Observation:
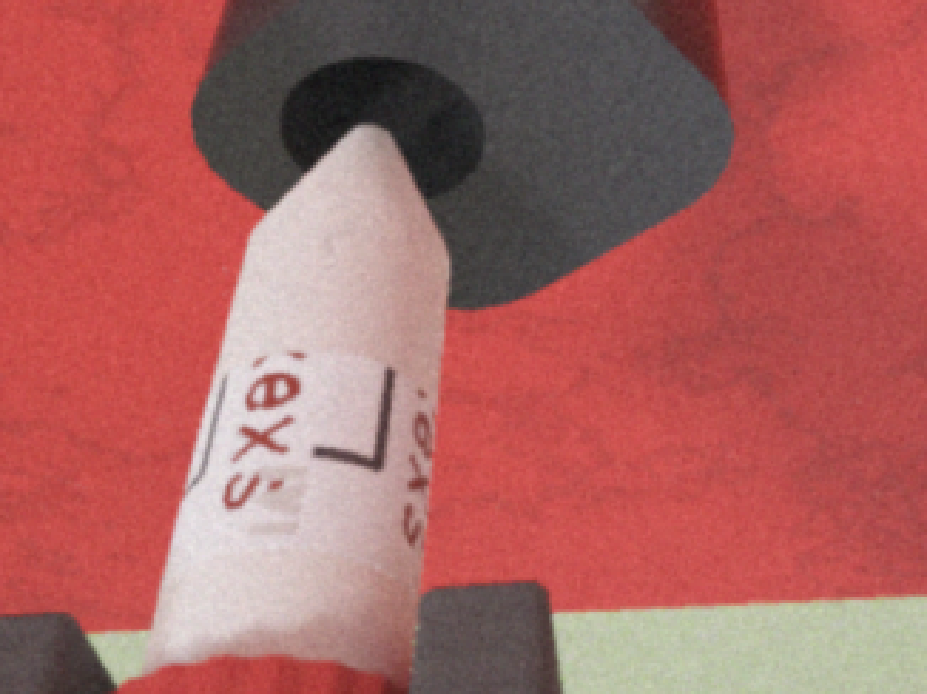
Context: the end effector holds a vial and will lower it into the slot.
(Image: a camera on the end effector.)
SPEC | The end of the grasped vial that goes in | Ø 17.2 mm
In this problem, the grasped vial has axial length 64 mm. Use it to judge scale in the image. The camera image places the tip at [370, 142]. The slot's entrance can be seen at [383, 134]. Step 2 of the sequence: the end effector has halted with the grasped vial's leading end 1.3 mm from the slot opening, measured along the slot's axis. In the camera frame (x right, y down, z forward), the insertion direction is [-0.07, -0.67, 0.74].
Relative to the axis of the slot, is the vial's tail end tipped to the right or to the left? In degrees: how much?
0.0°
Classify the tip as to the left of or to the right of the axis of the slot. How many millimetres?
left, 1.1 mm
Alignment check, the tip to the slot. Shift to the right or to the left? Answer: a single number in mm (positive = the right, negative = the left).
1.1
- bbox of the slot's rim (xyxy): [279, 56, 485, 204]
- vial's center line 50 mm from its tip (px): [284, 645]
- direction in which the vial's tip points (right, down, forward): [-0.07, -0.67, 0.74]
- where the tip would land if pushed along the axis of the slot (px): [372, 132]
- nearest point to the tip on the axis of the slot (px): [382, 143]
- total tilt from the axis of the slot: 0.0°
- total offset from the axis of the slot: 1.1 mm
